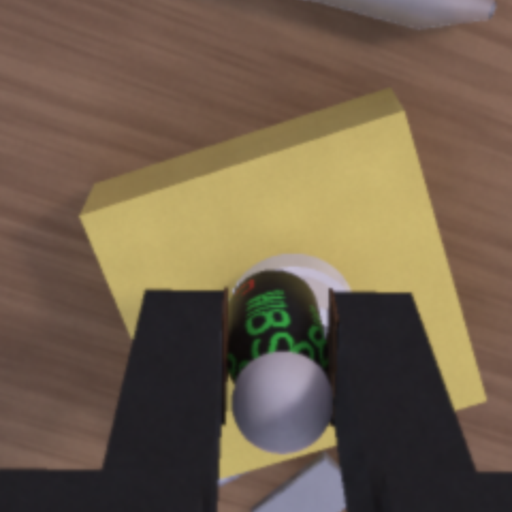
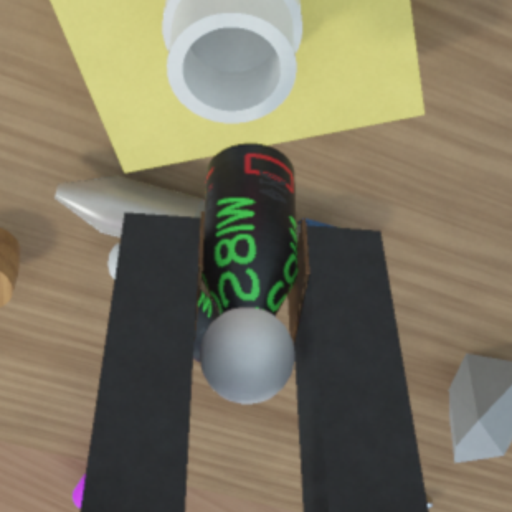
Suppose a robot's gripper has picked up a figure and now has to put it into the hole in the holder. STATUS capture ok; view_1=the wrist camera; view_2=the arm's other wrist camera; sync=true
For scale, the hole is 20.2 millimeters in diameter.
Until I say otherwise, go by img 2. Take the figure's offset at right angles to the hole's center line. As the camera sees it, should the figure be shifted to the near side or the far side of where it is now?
the near side
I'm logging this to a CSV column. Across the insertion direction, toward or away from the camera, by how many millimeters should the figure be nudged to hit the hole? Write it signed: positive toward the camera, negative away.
17
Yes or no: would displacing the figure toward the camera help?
Yes
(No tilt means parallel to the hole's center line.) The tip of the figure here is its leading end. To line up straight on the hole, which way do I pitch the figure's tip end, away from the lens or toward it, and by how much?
Away from the lens, 5°
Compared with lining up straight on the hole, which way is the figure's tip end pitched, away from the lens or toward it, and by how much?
Toward the lens, 5°
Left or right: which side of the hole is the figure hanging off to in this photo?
right
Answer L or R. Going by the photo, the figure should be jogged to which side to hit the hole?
L
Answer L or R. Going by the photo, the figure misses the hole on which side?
R
